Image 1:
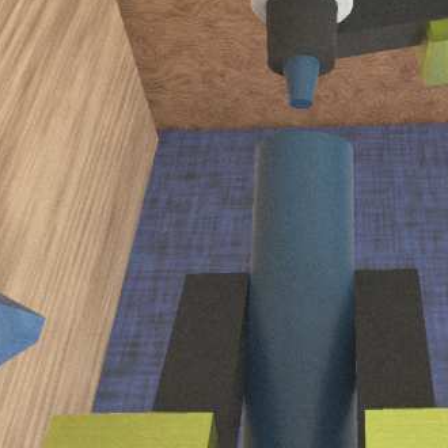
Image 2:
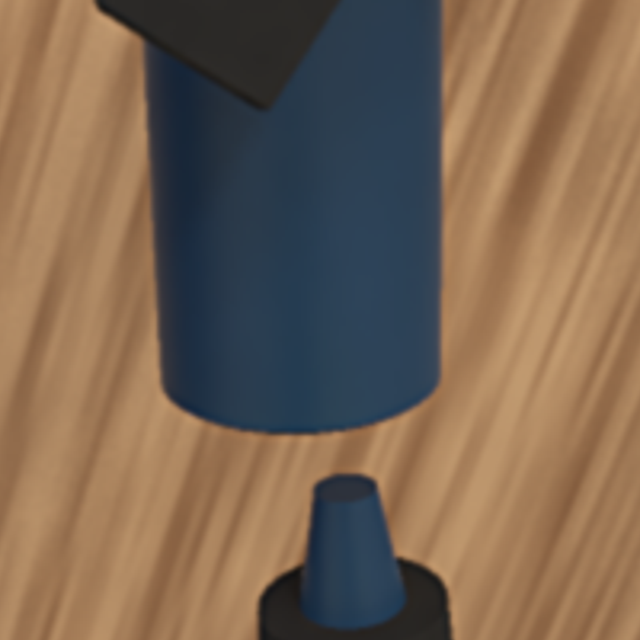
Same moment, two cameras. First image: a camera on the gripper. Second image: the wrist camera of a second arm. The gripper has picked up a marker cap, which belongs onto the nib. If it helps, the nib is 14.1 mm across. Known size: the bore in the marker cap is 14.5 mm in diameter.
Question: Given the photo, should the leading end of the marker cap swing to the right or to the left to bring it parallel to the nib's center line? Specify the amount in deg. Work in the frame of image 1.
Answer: left, 0.6 degrees

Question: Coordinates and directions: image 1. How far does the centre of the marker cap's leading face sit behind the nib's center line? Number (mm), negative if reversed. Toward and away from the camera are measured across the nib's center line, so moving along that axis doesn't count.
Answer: 2

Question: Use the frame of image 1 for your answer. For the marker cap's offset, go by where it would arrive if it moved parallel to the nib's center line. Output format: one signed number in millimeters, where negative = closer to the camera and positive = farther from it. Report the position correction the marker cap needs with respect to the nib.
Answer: -2

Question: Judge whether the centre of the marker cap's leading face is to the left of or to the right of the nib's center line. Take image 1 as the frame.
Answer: right

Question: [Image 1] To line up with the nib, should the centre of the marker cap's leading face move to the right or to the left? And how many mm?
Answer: left, 1 mm

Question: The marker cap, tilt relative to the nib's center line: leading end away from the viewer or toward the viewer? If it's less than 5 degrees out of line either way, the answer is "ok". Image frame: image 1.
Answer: ok

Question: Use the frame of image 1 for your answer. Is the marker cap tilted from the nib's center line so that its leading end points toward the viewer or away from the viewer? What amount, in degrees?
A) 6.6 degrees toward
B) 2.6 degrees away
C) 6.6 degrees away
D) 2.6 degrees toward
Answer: B
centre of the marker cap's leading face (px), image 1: [304, 149]
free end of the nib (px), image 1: [300, 104]
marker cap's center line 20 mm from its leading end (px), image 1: [302, 257]
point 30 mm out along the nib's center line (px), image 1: [299, 267]
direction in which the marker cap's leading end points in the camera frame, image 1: [0.00, -0.90, 0.45]
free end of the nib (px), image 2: [345, 487]
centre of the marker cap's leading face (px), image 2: [301, 377]
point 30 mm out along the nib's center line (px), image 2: [314, 27]
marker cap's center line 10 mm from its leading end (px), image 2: [298, 225]
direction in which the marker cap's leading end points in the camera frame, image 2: [0.00, 0.94, 0.34]
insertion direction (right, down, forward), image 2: [0.04, 0.94, 0.34]
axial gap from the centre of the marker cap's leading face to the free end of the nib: 8 mm
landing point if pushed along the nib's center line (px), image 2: [310, 493]
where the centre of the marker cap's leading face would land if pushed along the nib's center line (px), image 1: [305, 108]

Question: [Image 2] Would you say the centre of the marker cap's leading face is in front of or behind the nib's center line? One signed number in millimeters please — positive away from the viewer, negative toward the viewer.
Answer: 0
